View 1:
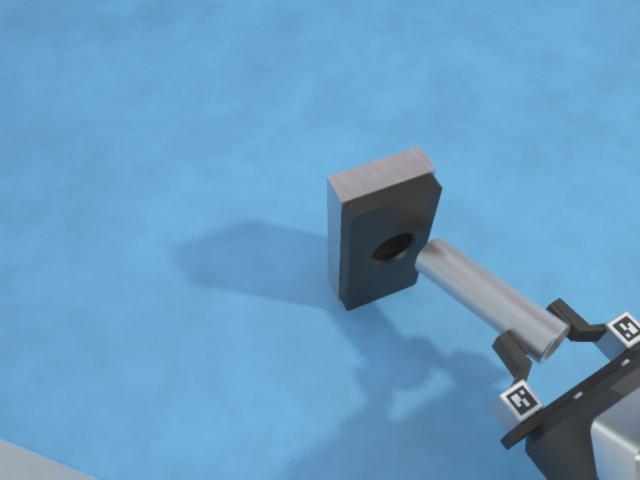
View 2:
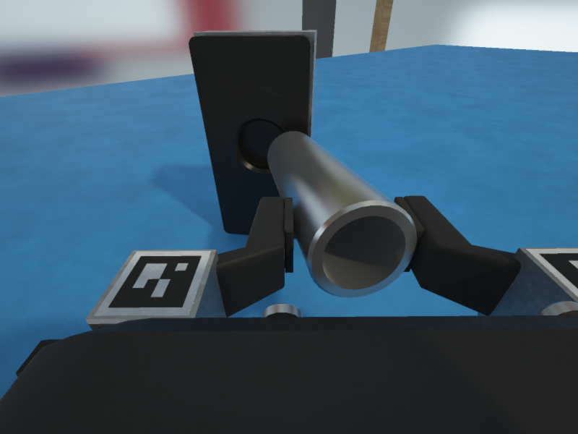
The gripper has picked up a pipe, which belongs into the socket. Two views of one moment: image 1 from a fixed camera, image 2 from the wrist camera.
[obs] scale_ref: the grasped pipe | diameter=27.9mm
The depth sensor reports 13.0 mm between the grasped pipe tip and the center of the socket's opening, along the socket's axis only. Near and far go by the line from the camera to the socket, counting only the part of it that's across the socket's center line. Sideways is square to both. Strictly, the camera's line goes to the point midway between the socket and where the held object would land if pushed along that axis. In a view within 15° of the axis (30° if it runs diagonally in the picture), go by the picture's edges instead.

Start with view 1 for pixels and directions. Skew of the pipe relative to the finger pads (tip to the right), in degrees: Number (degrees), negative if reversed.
-10
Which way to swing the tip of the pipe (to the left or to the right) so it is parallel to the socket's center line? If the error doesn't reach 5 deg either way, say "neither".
Right
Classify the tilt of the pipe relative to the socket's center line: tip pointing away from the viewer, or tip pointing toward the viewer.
Away
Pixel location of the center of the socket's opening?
(393, 249)
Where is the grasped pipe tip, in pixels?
(429, 253)
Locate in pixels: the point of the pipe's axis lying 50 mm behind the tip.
(490, 298)
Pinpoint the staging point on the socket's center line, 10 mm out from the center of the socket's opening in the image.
(400, 261)
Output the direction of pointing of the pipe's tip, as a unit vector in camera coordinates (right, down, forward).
[-0.64, -0.53, 0.56]
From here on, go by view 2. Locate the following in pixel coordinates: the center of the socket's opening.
(261, 147)
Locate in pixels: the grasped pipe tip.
(292, 157)
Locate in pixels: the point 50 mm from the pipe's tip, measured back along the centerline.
(315, 189)
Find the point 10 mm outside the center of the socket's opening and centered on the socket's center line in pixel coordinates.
(258, 154)
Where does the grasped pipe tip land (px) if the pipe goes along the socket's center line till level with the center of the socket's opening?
(295, 148)
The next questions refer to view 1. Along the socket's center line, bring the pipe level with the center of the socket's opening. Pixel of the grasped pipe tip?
(420, 239)
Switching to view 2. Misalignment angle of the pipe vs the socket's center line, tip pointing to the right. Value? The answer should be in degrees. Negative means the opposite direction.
-12
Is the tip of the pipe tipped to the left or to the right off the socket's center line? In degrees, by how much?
Left, 12 deg
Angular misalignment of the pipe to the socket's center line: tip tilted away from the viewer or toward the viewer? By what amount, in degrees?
Away, 16 deg
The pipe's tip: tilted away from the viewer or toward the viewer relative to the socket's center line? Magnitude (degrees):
Away, 16 deg
